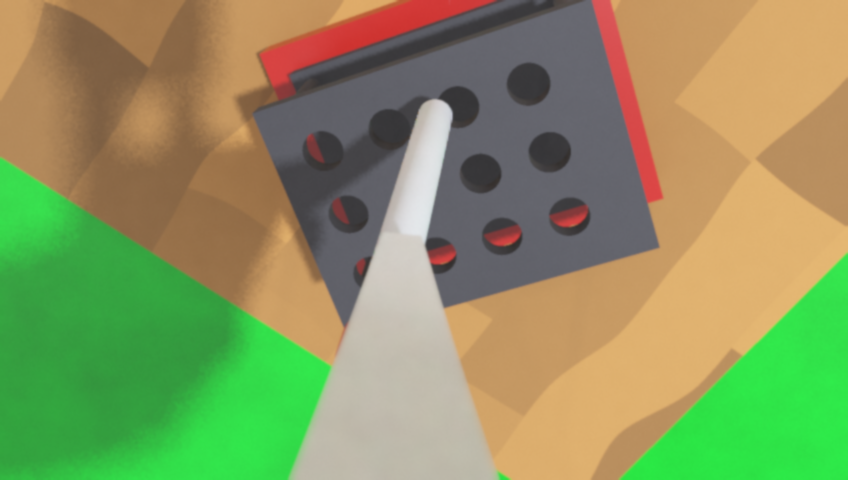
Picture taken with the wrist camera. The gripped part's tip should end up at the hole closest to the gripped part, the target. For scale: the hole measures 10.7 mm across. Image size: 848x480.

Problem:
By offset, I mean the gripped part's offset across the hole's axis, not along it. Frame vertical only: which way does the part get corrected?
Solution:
Toward the bottom
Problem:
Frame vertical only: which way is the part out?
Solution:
Toward the top
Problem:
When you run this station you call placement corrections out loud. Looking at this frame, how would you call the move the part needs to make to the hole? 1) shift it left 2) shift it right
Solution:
2
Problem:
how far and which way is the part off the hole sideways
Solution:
4.9 mm left
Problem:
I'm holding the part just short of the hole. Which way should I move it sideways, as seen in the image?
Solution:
Right.
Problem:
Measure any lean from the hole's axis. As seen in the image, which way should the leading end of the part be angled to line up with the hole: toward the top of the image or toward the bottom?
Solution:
bottom
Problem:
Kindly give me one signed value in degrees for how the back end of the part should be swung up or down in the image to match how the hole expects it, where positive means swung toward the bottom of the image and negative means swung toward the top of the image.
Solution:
-5°
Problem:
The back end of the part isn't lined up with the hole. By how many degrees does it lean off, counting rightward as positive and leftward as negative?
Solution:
-2°
